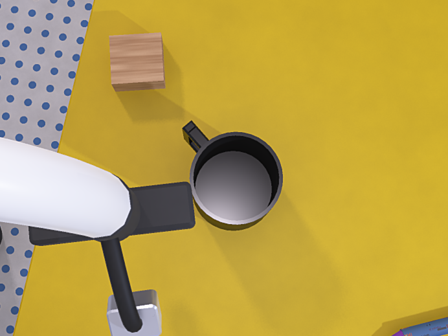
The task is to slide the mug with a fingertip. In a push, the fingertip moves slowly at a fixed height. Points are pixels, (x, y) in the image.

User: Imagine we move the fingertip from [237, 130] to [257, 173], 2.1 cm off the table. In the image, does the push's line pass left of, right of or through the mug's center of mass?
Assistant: Right of it

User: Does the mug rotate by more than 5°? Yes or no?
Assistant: Yes
